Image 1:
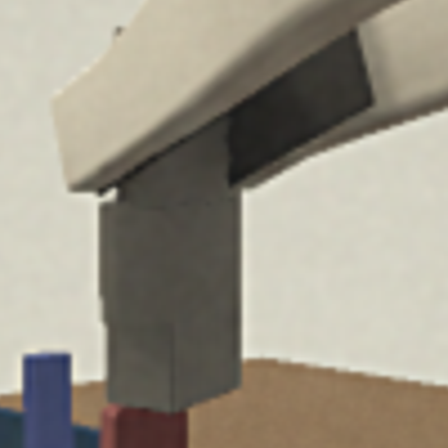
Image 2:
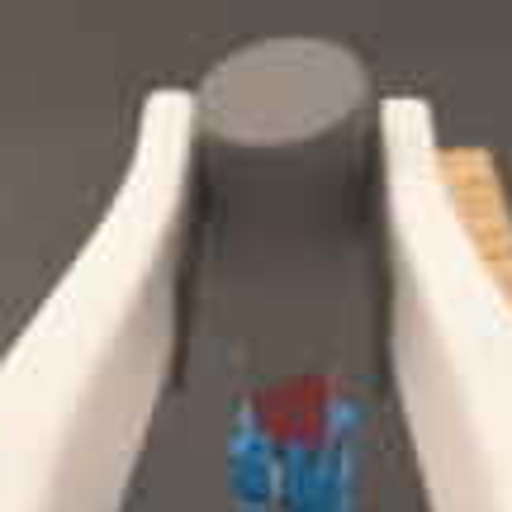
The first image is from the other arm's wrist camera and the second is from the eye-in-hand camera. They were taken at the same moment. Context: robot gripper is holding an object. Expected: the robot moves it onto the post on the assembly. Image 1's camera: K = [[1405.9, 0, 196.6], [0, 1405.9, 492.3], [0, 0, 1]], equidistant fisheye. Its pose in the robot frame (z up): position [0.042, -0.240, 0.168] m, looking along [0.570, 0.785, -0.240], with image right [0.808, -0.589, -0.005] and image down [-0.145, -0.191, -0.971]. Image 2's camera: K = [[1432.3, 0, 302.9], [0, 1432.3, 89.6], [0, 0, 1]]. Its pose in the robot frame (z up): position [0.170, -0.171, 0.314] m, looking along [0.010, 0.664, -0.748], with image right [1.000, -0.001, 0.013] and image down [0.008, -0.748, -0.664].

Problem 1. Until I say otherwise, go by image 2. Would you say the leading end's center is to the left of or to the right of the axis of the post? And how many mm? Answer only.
right, 1.1 mm

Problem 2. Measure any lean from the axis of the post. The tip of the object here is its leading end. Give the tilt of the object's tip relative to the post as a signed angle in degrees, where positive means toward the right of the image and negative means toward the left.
+2°

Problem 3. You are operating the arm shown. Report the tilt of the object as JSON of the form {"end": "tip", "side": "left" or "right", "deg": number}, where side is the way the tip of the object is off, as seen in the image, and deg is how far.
{"end": "tip", "side": "right", "deg": 2}

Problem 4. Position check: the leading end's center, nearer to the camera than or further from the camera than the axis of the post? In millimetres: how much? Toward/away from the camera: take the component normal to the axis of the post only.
nearer, 6.9 mm

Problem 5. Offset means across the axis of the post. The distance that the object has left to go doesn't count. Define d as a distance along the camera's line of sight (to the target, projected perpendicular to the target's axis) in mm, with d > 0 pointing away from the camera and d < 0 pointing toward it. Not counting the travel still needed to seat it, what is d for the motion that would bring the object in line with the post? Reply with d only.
6.9

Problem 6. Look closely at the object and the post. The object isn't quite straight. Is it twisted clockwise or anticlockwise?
anticlockwise

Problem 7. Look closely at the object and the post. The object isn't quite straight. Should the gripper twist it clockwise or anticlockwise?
clockwise

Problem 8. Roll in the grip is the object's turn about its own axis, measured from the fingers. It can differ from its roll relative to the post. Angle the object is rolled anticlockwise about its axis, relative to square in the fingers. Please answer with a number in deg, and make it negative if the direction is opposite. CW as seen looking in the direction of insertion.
21

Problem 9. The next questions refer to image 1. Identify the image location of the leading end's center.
[174, 395]

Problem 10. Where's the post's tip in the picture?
[144, 402]

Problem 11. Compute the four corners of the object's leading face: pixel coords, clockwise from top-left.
[103, 403], [175, 377], [243, 388], [173, 414]

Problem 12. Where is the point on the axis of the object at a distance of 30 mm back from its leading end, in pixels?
[172, 211]

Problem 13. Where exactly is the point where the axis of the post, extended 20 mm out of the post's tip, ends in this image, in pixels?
[146, 283]

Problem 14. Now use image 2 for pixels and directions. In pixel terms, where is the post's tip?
[290, 301]

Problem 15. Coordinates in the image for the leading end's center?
[298, 334]

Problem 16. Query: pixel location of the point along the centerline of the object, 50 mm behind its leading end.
[284, 136]

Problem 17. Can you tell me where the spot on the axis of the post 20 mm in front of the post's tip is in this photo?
[289, 232]

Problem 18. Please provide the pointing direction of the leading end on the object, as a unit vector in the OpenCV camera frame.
[0.03, 0.62, 0.79]

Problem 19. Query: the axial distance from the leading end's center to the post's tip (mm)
2.5 mm

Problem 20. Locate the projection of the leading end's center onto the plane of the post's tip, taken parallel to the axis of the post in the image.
[298, 341]

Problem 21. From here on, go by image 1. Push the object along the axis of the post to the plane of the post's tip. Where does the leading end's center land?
[174, 410]
